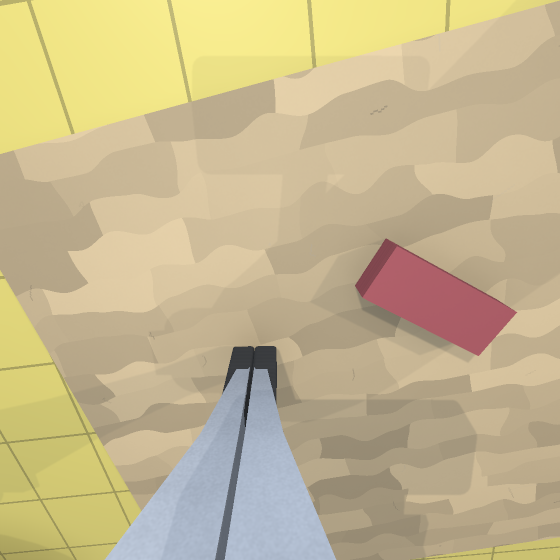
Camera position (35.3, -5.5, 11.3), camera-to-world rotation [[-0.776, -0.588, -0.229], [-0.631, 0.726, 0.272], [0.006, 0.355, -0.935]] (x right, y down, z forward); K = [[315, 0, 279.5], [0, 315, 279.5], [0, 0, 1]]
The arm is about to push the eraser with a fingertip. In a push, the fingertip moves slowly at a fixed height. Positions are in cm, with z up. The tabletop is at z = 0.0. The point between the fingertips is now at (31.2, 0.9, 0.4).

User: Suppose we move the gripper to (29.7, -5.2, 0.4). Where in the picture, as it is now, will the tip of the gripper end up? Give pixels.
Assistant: (388, 270)

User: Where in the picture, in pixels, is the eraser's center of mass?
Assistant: (433, 298)

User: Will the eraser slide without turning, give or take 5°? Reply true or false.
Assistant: false

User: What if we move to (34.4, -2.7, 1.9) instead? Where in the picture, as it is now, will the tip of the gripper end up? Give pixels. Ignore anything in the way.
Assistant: (244, 255)

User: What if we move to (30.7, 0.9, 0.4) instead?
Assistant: (266, 365)

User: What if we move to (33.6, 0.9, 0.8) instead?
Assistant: (205, 332)
